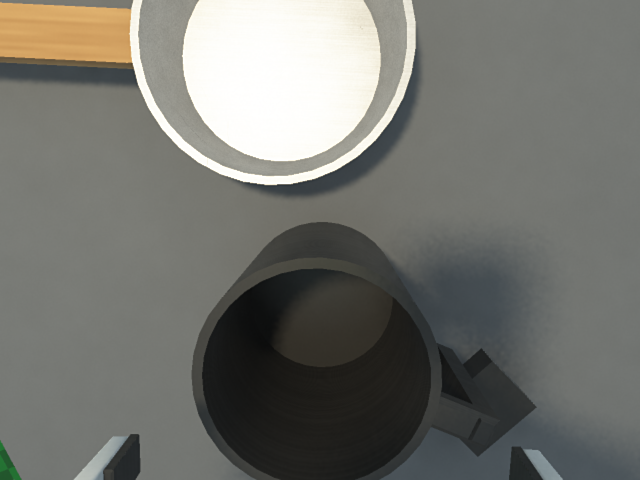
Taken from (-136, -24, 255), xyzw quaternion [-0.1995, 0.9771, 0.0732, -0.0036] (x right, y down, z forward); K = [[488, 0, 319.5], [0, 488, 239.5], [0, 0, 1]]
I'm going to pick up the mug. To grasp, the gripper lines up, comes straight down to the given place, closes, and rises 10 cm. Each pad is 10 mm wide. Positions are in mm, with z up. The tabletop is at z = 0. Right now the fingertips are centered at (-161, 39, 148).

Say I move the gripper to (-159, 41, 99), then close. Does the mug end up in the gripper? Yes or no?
Yes

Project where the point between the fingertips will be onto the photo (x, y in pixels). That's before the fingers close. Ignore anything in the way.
(318, 377)

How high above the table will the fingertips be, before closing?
99 mm

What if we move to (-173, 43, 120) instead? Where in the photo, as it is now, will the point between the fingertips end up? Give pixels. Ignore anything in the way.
(356, 430)

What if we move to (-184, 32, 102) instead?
(397, 385)

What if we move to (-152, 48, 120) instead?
(286, 415)
